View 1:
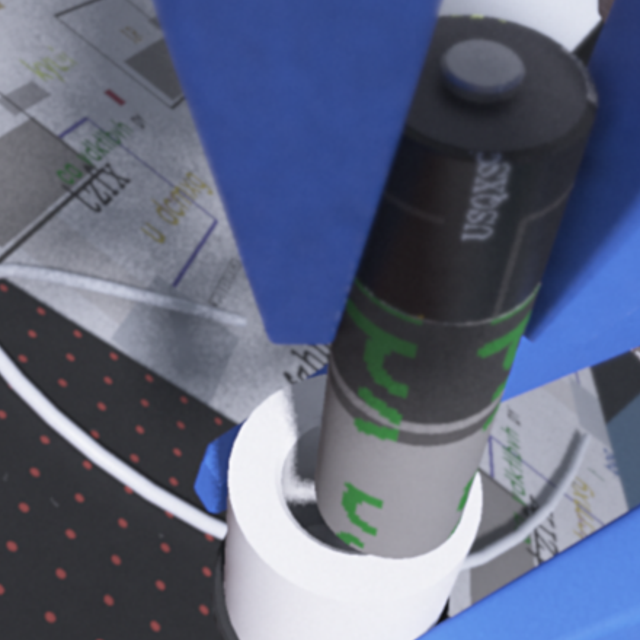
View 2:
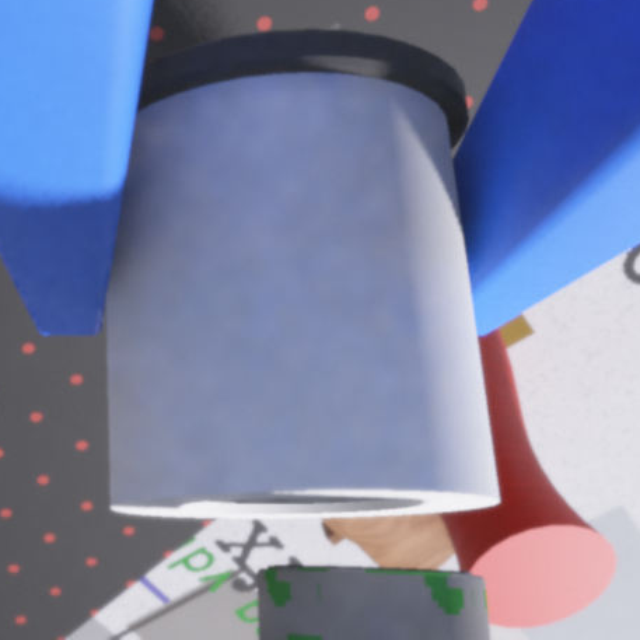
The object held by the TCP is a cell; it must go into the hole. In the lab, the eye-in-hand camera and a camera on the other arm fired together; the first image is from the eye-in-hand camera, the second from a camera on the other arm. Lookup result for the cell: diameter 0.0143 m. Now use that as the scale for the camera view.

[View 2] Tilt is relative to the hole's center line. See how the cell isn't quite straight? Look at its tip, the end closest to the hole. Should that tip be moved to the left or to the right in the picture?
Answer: Left

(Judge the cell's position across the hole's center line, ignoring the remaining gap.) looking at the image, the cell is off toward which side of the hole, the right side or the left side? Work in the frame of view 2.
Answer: the right side
